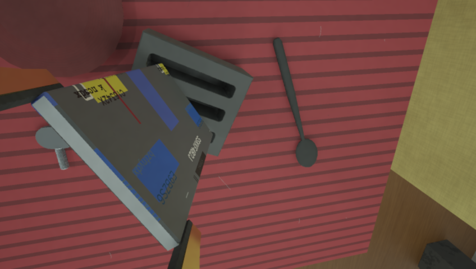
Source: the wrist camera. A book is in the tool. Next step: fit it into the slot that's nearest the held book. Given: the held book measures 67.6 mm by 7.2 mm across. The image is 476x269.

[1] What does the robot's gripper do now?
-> Tilt the book's tail end 13° right and 5° to the far side, pivoting on its tip. Turn it 33° counterclockwise, as seen from its tail end. Shift the book 2.7 mm to the far side. Then guide it straight in.
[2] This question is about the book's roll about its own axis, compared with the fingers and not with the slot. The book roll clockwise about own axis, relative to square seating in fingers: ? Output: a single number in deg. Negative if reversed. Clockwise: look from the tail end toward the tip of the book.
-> +3
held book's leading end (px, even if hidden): x=185, y=102
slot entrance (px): x=183, y=102
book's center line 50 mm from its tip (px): x=168, y=120
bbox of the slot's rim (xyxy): [136, 80, 226, 122]
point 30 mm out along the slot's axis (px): x=184, y=115
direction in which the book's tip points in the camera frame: [0.01, -0.34, 0.94]
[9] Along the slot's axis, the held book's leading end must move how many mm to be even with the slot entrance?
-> Hard to tell at this size: probably 1 to 23 mm. A closer look would help.
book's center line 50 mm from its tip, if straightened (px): x=187, y=127
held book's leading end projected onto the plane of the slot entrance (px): x=184, y=99
